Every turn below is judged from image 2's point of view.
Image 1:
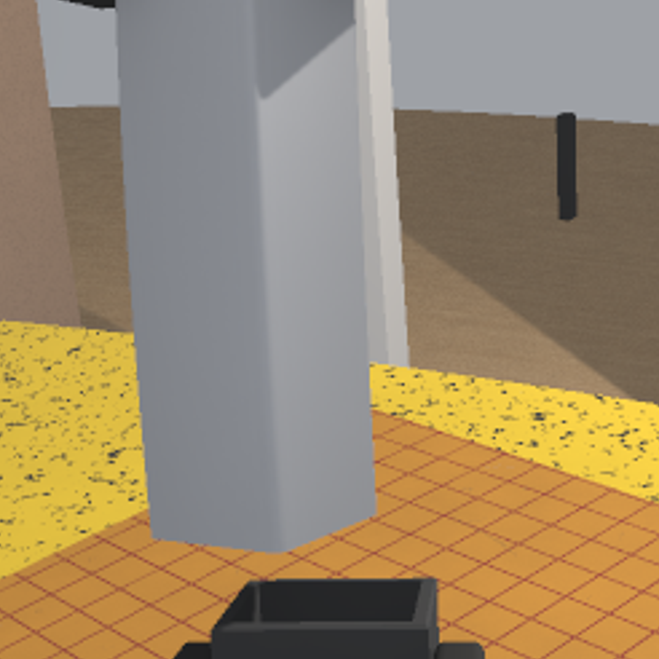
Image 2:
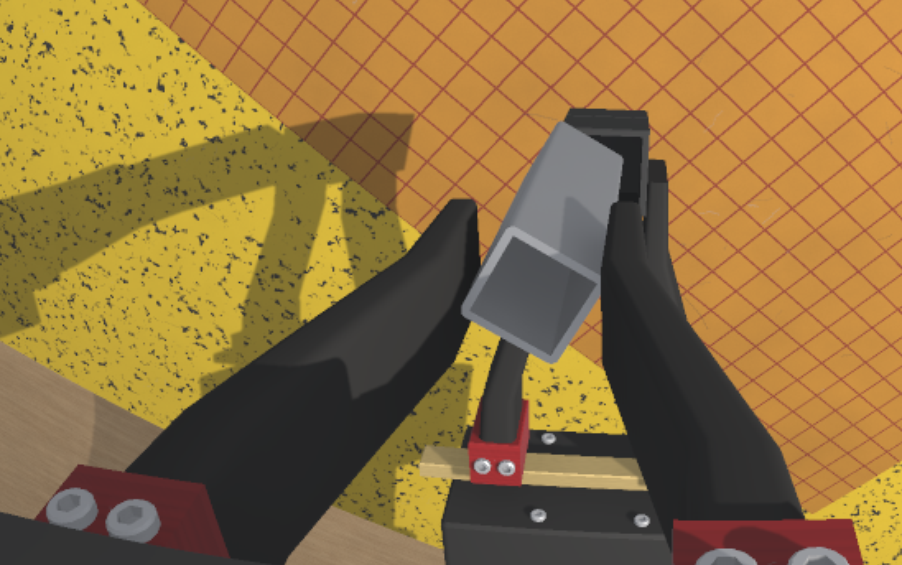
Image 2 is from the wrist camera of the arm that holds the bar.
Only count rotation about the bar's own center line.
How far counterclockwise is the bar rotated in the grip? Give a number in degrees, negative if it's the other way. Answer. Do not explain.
-31
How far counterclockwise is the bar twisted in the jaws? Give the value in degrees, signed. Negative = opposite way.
-31
